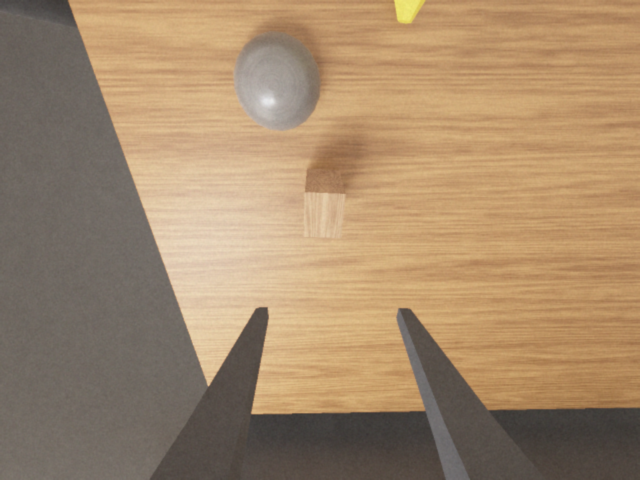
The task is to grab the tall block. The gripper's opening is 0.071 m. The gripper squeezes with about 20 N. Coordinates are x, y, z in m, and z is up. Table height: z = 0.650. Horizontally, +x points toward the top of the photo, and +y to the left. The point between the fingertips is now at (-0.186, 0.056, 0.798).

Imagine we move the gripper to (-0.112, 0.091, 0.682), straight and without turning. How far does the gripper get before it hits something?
All the way

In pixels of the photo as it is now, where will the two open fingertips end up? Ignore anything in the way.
(235, 133) and (326, 135)

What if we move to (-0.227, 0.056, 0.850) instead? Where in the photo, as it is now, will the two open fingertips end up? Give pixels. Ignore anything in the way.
(260, 460) and (413, 458)

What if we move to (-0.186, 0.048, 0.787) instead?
(285, 298) and (406, 299)

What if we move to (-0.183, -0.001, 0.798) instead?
(372, 306) and (501, 307)

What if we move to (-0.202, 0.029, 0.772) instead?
(317, 300) and (423, 301)

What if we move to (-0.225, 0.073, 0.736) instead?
(263, 291) and (349, 291)

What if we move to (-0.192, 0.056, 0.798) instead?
(269, 320) and (395, 320)

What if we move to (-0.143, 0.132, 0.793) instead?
(103, 241) and (251, 242)
